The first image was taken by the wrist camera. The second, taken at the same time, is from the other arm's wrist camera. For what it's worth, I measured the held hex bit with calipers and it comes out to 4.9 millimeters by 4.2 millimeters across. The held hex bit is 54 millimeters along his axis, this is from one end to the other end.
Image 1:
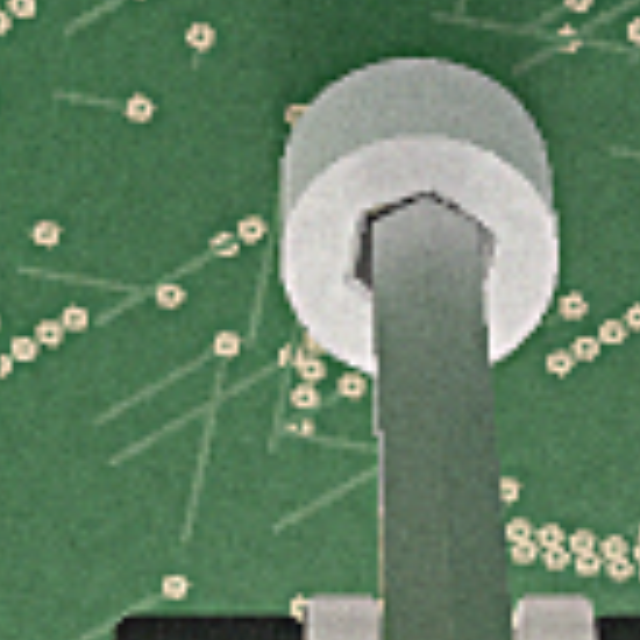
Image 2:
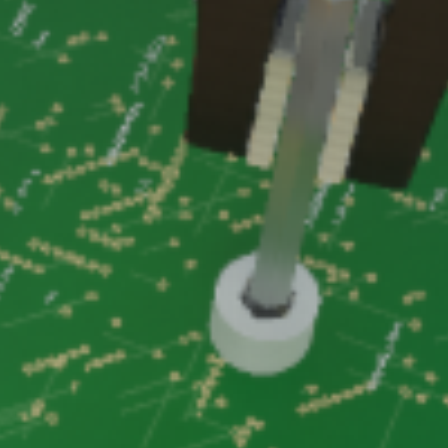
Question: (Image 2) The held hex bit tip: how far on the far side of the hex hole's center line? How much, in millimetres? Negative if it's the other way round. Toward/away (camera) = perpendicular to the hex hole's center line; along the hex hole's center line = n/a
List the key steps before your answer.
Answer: Image 2: tip at [270, 290], hex hole at [267, 296]
Image 1: tip at [424, 246], hex hole at [419, 260]
Let g be the gap along the axis, d the offset away from image 2's camera, and s the offset to the right in image 2
s ≈ 0.2 mm
In image 2 it looks 0.6 mm out along the axis: 0.53 g + 0.85 d = 0.6
In image 1 it looks -0.5 mm out along the axis: 0.49 g - 0.87 d + 0.06 s = -0.5
Solving: g = 0.1 mm, d = 0.6 mm
So: 0.6
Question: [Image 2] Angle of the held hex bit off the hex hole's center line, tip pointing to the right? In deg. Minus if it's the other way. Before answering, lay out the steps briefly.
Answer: Tip at [270, 290]
30 mm back along its center line: [304, 129]
If it were straight, that would be at [304, 129]
The difference has a component of 0.0 px to the right
At about 10.38 px/mm, that's 0.0 / 10.38 = 0.0 mm
Its back end leans asin(0.0 / 30) = 0° that way
So: 0
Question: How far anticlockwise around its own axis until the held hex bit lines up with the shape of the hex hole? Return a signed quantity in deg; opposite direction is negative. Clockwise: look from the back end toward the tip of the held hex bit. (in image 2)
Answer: -10
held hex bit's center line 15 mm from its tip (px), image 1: [436, 448]
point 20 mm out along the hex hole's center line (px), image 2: [289, 192]
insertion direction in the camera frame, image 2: [-0.01, 0.45, 0.89]
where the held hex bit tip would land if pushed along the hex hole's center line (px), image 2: [270, 291]
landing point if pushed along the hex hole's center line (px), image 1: [424, 245]
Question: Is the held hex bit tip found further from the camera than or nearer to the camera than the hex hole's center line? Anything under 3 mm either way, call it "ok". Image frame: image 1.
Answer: ok
